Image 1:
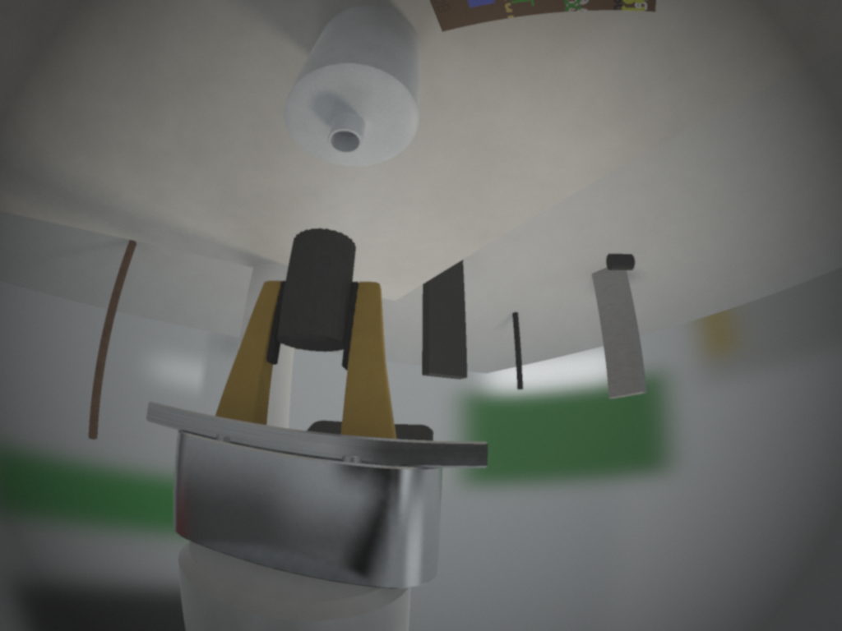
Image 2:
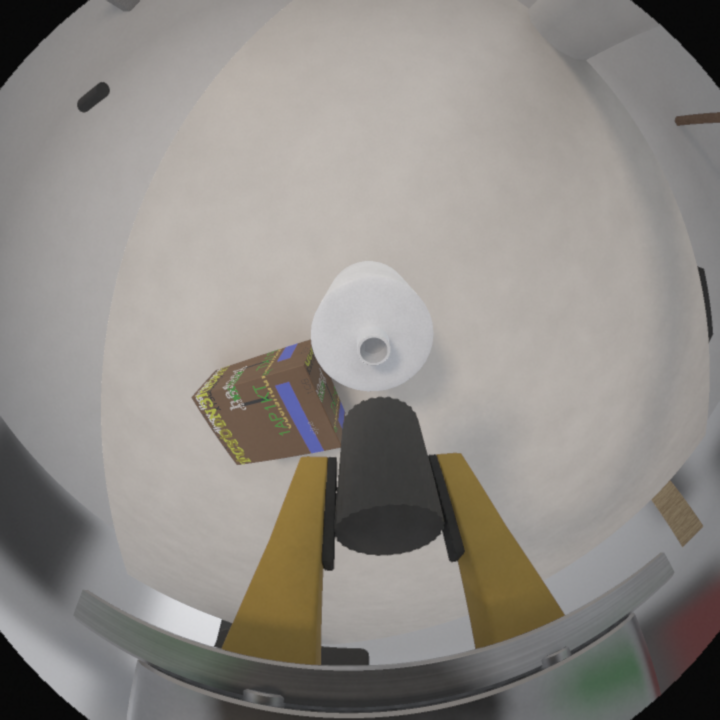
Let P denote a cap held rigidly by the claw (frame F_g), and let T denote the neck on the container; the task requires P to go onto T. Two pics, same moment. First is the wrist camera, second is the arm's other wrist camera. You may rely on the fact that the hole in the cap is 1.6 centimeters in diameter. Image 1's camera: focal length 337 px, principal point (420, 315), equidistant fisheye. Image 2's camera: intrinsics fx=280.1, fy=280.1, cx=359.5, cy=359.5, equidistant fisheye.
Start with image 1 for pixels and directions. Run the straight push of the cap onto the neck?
Yes. It's lined up and straight, so slide it straight on.
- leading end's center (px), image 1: (324, 245)
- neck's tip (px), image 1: (345, 141)
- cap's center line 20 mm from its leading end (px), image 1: (316, 305)
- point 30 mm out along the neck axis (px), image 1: (333, 199)
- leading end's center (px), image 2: (380, 428)
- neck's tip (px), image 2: (373, 350)
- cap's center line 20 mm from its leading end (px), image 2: (385, 487)
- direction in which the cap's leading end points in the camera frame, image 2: [0.01, -0.43, 0.90]
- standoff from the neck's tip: 0.0492 m
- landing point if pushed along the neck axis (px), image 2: (373, 352)
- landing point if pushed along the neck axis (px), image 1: (344, 140)
